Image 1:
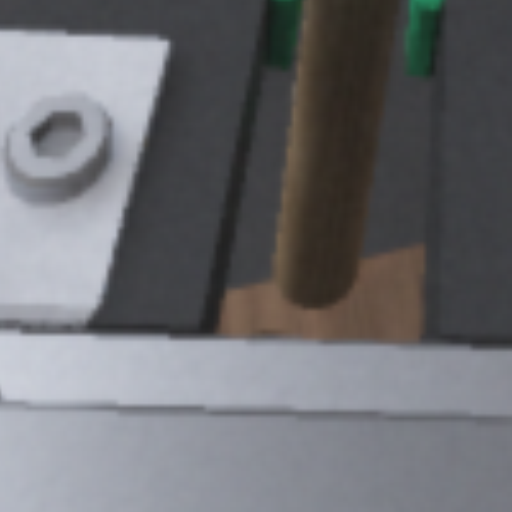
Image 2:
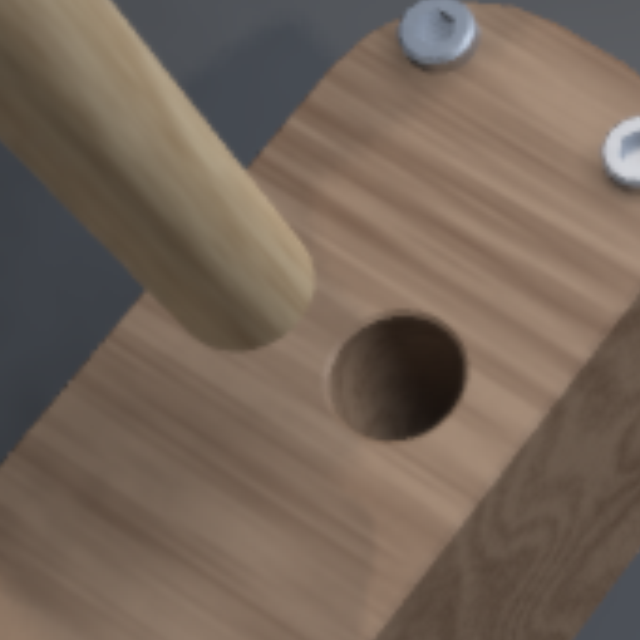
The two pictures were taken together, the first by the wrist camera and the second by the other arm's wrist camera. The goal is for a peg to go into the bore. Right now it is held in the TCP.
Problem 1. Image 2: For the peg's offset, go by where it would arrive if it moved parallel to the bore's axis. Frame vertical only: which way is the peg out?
Toward the bottom
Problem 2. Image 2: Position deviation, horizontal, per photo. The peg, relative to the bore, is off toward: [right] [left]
Left
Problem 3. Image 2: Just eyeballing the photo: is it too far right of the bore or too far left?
It's too far left.
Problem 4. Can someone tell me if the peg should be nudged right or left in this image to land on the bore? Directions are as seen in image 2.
It should be nudged right.
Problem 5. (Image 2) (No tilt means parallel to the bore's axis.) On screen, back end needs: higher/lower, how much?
Higher, 2°
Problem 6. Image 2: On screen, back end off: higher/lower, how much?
Lower, 2°
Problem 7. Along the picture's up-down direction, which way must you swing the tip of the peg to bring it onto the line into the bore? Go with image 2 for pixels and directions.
Downward
